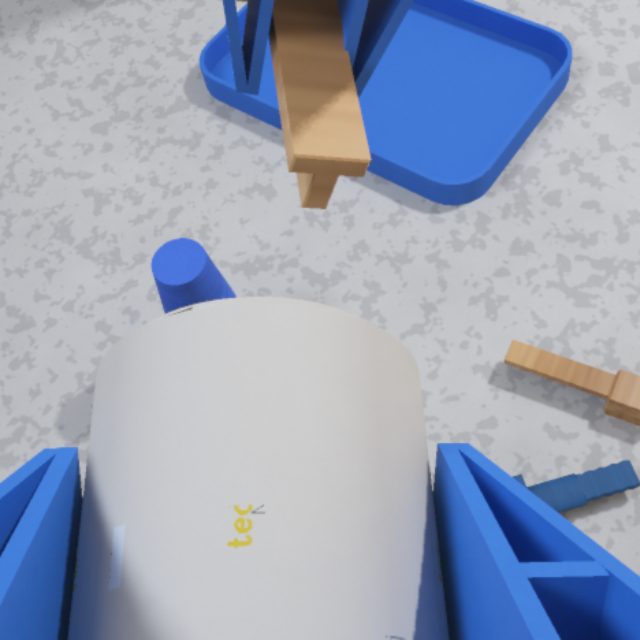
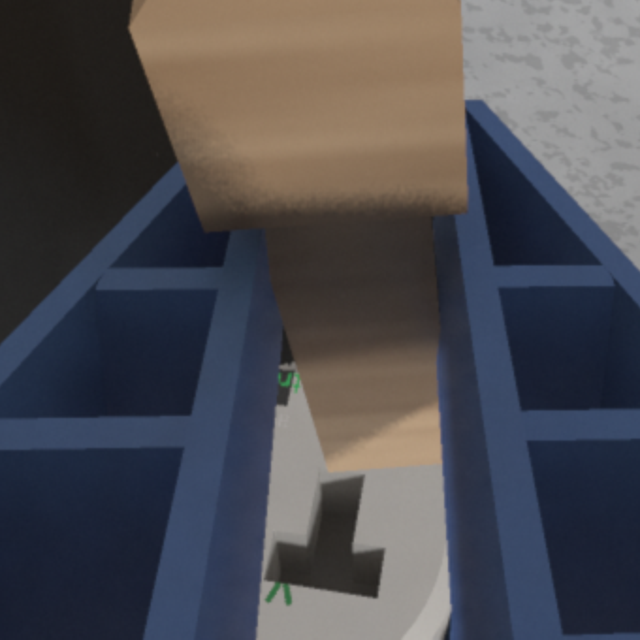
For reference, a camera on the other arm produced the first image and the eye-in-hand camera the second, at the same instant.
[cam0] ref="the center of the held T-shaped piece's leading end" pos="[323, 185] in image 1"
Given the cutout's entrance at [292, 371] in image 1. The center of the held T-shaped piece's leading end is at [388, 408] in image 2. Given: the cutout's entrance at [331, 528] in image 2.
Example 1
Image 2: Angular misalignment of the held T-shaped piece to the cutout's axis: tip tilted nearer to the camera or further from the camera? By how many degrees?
1 deg nearer

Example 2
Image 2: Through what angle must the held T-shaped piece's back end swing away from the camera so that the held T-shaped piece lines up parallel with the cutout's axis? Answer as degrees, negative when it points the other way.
-1

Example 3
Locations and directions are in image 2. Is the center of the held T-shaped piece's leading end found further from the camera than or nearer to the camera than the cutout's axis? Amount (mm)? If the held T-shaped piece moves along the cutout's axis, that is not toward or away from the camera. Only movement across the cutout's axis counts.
1.5 mm further

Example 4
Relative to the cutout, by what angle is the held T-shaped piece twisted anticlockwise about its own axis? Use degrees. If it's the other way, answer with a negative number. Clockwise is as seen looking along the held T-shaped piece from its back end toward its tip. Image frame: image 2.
11

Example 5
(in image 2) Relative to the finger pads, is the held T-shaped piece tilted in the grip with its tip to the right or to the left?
right

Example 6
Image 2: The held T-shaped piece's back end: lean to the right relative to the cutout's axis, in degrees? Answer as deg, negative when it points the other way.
-5

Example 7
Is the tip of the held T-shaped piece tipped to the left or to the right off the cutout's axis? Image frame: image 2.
right
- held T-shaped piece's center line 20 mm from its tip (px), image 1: [305, 79]
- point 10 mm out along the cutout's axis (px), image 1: [290, 297]
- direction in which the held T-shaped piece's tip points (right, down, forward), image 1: [0.13, 0.85, -0.50]
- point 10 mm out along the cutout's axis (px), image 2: [330, 498]
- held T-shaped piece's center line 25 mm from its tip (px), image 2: [364, 273]
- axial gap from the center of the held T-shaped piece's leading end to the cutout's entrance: 29.5 mm
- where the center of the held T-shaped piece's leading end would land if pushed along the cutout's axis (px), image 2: [381, 512]
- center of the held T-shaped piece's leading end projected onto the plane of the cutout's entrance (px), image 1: [334, 381]

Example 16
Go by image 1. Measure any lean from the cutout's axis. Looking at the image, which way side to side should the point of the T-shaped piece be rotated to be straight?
Left

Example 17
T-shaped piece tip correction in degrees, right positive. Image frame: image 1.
-5
